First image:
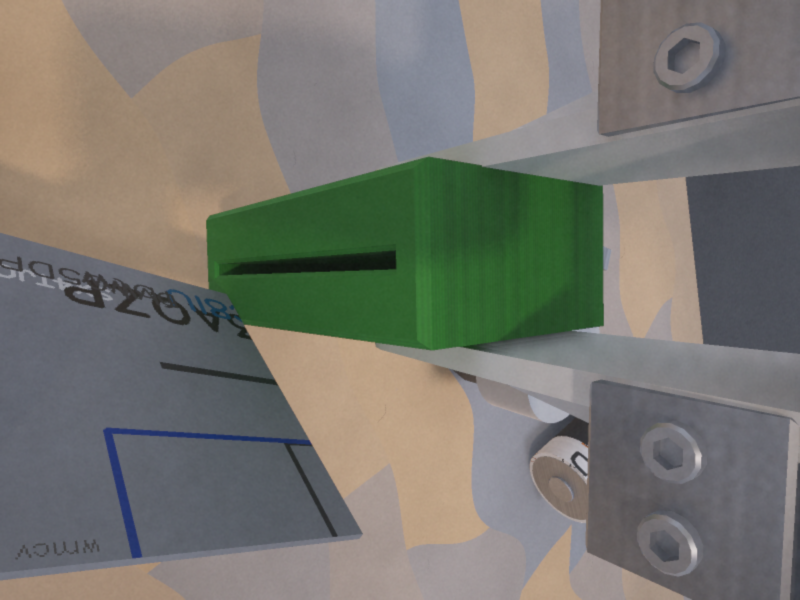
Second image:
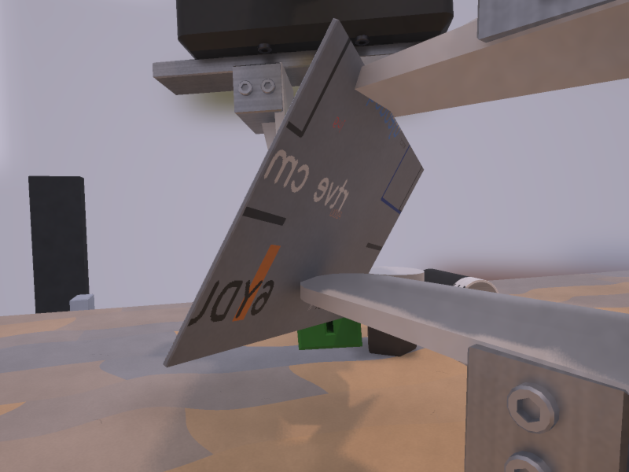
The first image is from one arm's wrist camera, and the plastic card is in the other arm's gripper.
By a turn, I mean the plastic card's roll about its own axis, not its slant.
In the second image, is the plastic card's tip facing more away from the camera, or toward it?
away

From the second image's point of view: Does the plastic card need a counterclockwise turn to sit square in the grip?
yes

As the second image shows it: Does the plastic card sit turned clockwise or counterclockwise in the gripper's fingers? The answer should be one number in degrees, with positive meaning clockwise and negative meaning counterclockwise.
26

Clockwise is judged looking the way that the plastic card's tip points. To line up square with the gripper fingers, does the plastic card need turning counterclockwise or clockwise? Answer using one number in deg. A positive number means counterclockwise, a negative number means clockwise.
26

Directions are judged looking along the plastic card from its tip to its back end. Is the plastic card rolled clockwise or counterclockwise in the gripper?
counterclockwise
